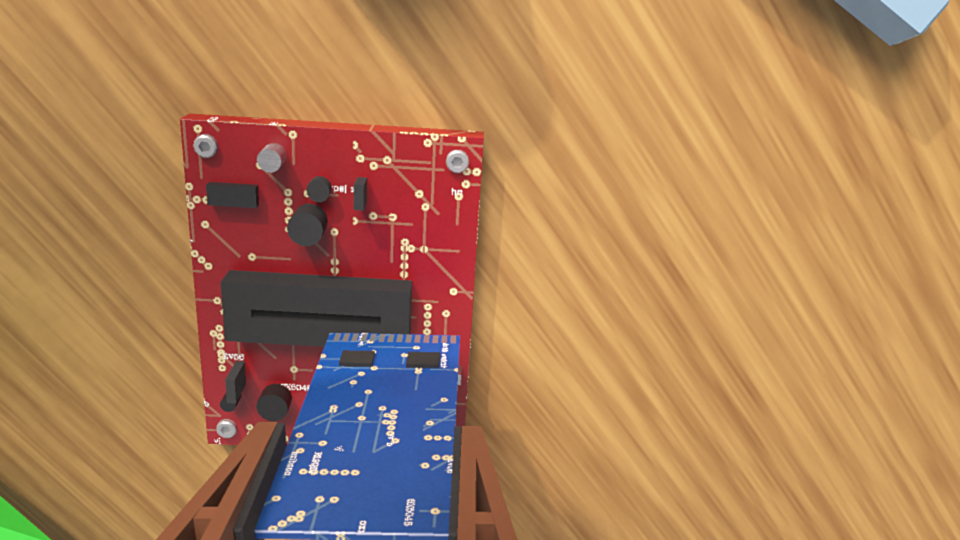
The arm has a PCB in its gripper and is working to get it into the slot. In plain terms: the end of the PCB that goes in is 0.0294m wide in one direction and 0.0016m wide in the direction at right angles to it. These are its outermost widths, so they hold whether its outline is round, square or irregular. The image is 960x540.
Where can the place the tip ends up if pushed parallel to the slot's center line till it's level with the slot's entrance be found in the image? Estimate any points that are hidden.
(397, 327)

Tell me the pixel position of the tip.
(395, 336)

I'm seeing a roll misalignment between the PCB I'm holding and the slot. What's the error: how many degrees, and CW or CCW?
2° CCW

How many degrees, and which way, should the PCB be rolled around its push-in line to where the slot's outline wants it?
2° clockwise.

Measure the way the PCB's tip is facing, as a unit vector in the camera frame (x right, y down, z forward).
[0.00, -0.39, 0.92]

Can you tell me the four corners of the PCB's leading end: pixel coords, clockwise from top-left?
(330, 332), (459, 335), (459, 341), (330, 338)

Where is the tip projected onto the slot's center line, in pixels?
(312, 326)

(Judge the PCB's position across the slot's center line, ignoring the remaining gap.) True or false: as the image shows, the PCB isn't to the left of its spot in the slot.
True

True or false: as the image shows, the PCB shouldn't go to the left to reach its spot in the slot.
False

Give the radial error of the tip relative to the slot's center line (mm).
18.8 mm
